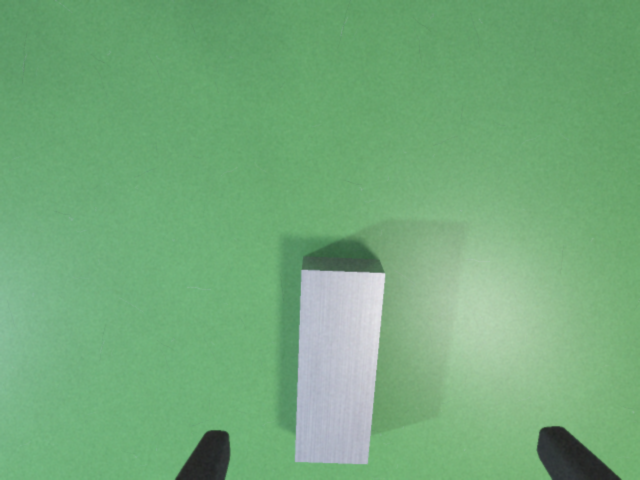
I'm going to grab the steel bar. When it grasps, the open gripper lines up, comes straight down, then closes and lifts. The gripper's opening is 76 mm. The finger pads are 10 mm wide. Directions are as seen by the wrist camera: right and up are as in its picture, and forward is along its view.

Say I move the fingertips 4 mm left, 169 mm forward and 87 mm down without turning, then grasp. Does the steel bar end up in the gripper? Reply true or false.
false

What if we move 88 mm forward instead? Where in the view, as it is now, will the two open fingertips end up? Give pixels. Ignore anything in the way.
(269, 353) and (441, 351)

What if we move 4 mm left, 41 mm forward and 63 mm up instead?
(243, 203) and (468, 201)
